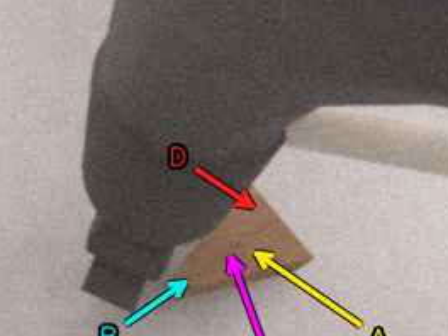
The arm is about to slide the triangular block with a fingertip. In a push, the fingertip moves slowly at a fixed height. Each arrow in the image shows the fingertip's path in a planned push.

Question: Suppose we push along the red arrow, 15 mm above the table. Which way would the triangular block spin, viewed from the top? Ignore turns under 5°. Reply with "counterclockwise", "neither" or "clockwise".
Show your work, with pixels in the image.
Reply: The push goes from [197, 169] to [251, 205].
In the image, it goes mostly right.
The center of mass is at [234, 247].
The push's line passes above the center of mass.
Pushing right, above the center of mass, turns it clockwise.
Answer: clockwise
